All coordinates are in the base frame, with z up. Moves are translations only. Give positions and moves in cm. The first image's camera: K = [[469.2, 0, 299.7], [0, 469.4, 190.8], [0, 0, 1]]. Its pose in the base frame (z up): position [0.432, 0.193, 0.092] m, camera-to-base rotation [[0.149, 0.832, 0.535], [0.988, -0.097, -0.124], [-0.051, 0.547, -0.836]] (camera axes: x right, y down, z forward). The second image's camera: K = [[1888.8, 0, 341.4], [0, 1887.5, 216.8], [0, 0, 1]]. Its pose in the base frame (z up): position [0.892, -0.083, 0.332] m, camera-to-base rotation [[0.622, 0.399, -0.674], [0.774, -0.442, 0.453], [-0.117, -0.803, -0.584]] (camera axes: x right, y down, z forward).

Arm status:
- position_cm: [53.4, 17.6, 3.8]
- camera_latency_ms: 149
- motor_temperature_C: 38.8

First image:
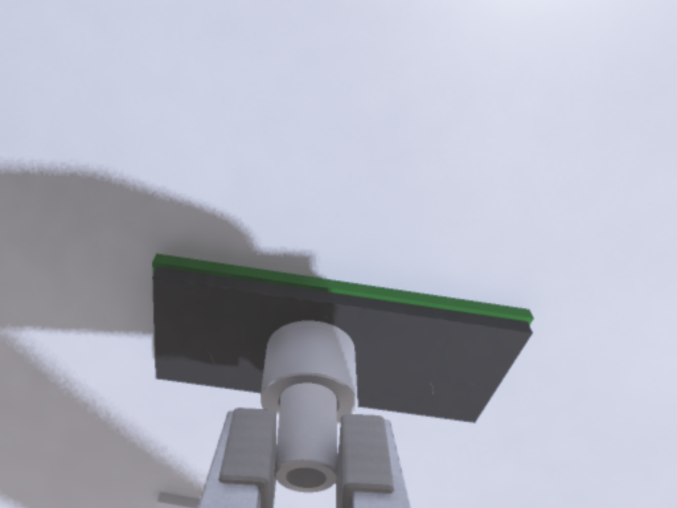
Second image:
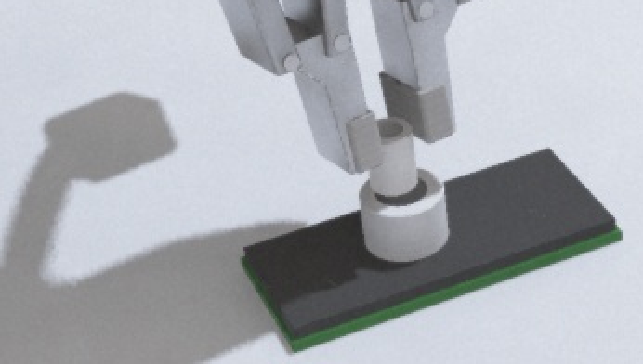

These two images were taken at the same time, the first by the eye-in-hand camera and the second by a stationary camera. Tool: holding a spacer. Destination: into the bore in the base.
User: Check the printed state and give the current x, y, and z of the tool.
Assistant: [53.4, 17.6, 3.8]

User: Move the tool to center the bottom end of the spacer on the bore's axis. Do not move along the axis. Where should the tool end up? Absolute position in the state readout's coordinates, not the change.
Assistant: [53.8, 17.6, 3.8]
